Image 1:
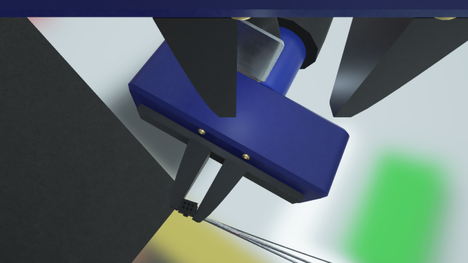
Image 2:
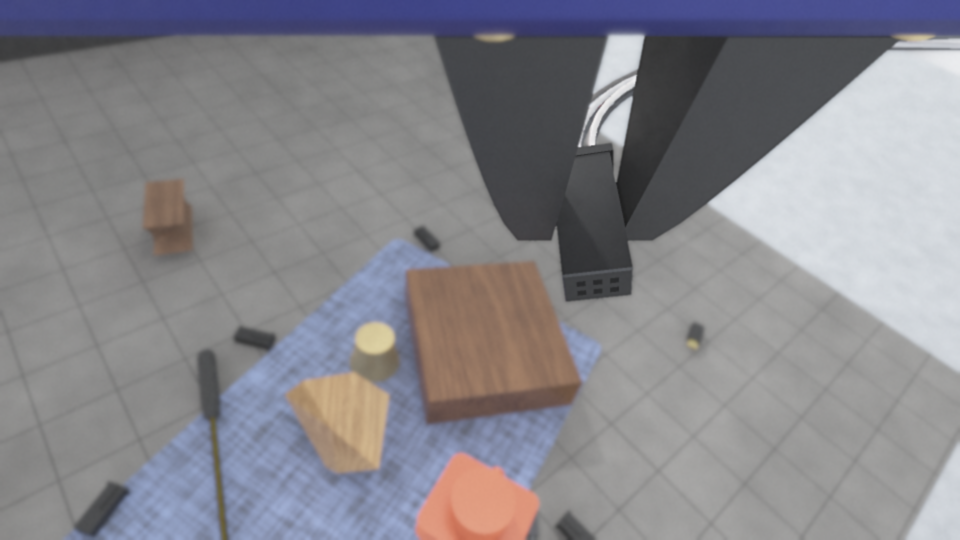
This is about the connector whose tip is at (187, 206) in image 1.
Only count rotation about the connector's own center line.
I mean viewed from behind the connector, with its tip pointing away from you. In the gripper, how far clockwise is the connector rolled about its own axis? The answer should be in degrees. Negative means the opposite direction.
+11

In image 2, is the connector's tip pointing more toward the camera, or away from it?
Toward

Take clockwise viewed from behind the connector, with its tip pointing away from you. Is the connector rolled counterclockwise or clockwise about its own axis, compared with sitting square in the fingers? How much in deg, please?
Clockwise, 11°

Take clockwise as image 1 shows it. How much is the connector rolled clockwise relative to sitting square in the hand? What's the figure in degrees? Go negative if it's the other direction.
-11

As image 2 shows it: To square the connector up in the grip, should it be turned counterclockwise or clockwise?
Clockwise
